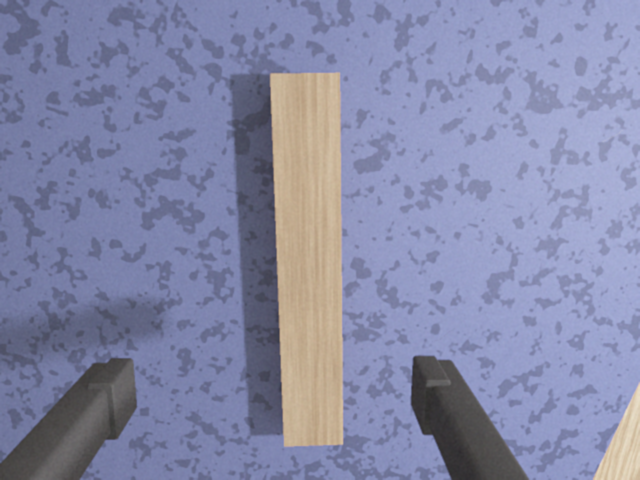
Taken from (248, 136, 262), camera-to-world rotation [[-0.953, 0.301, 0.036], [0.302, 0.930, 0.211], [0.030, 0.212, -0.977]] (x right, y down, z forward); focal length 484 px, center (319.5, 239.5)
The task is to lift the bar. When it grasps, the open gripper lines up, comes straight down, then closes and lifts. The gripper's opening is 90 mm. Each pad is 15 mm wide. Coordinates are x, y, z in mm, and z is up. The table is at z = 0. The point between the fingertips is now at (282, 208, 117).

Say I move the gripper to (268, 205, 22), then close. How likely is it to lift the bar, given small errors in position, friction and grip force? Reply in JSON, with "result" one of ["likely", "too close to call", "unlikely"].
{"result": "too close to call"}

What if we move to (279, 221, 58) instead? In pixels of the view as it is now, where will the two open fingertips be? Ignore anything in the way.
(198, 340) and (397, 339)

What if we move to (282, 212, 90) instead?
(164, 358) and (399, 356)
